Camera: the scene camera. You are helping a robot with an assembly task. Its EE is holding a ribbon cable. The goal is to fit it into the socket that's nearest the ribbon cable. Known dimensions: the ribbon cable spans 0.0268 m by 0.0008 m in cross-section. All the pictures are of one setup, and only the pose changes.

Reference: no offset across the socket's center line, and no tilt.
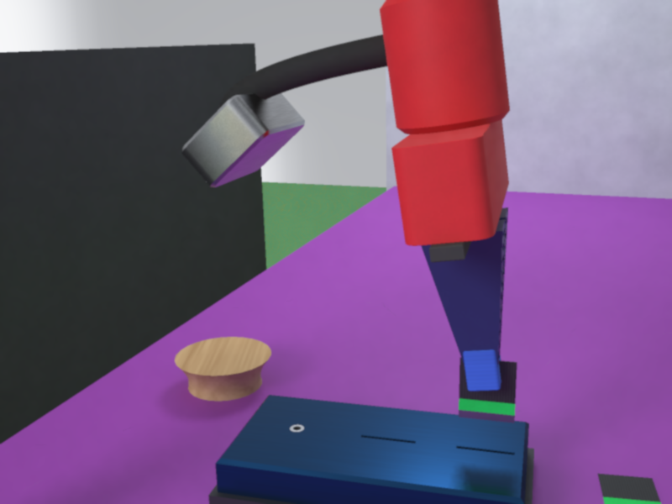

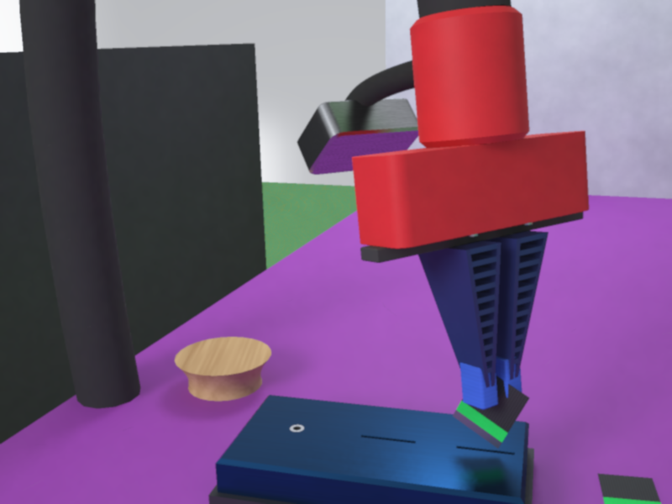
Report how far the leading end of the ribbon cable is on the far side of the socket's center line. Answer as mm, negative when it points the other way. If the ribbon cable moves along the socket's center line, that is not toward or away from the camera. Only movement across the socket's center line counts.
1.7
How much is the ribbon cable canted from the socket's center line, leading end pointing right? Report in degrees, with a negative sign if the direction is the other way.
-25
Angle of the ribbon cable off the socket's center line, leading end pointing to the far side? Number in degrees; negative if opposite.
2
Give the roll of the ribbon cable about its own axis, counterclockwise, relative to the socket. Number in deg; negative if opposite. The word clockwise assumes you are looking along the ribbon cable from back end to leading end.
-16
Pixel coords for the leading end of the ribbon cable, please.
[475, 431]

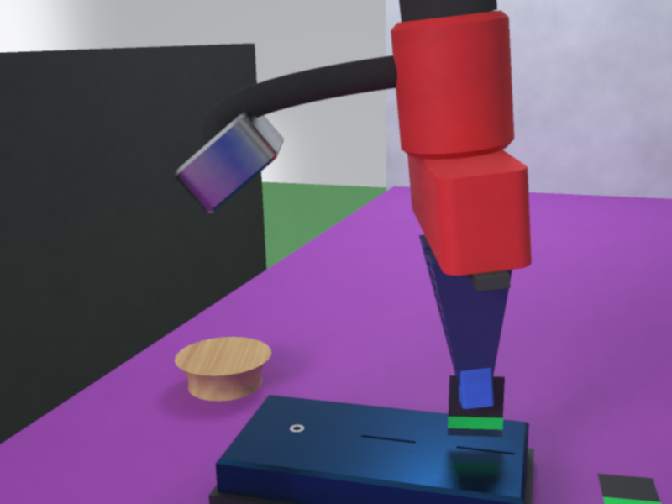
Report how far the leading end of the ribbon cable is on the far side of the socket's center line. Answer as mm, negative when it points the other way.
3.7
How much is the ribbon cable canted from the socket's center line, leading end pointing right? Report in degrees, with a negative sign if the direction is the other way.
0
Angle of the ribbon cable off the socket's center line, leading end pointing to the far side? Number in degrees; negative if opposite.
-3
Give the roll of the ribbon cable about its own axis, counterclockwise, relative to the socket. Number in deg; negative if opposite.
11
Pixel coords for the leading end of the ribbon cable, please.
[474, 435]

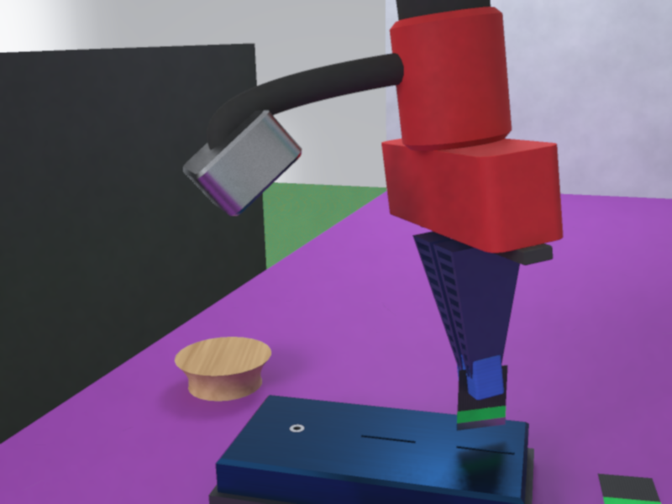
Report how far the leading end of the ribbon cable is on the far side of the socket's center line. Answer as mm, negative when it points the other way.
9.9
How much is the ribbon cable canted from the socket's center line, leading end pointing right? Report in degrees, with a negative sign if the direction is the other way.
-1
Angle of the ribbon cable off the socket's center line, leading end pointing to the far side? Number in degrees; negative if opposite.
-5
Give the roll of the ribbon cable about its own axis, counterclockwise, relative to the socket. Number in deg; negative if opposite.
32
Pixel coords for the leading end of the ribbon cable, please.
[481, 427]

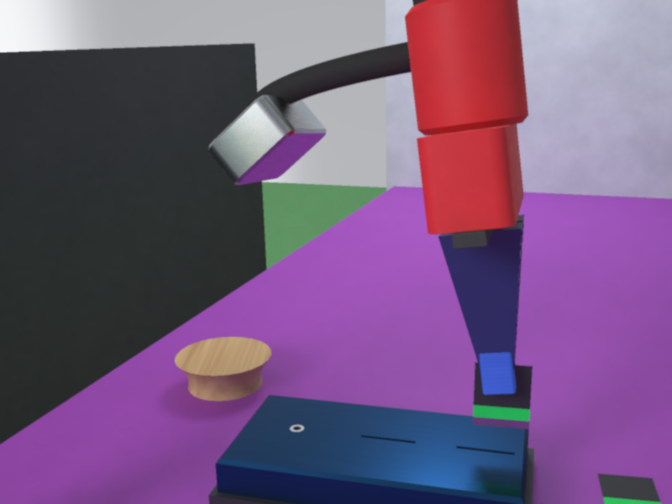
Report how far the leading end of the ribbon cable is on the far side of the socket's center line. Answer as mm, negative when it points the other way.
-0.5
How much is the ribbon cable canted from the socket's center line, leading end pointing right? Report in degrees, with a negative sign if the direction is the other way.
-1
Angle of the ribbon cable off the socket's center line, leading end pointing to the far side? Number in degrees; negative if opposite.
-6
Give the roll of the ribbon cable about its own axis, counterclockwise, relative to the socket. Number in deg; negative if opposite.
4
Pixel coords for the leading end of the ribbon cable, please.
[500, 426]

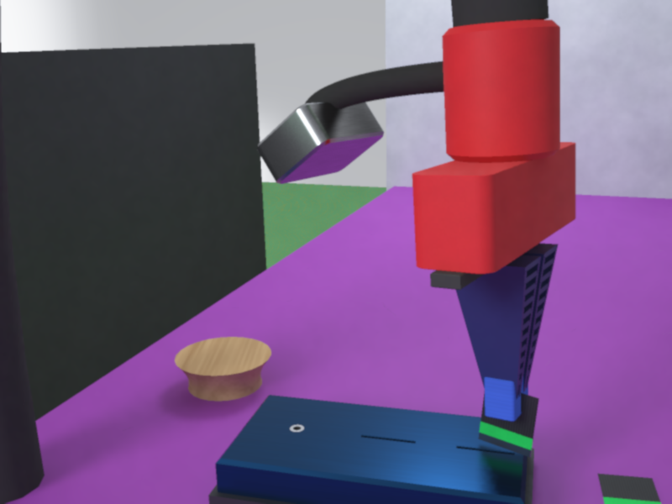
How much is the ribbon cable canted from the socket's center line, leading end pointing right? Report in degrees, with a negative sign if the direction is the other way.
-5
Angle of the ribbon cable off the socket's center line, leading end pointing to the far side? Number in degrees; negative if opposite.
1
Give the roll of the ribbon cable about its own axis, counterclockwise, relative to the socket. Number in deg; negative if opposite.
-18
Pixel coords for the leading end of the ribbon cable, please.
[504, 447]

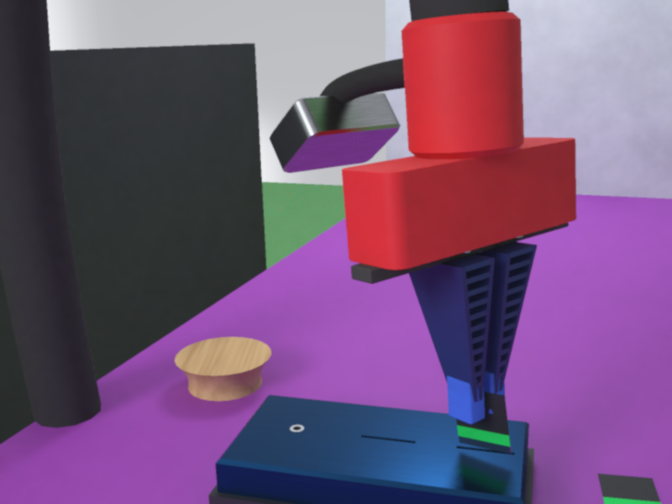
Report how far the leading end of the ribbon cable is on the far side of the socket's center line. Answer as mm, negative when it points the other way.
-5.7
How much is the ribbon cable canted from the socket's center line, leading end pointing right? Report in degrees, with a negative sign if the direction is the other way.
8
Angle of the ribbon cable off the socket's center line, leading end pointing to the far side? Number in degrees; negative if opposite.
5
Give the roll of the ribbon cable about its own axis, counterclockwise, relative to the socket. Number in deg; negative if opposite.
-19
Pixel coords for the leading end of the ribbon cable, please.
[484, 447]

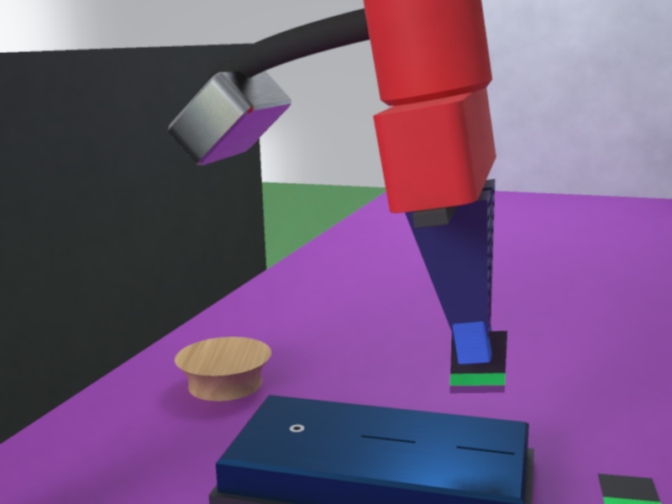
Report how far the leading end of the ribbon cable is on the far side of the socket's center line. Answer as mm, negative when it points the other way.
2.6
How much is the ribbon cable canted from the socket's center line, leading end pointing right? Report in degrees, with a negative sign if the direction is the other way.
0
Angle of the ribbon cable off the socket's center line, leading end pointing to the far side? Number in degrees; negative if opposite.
-3
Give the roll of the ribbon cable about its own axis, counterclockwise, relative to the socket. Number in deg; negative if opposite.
16
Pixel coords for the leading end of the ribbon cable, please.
[477, 392]
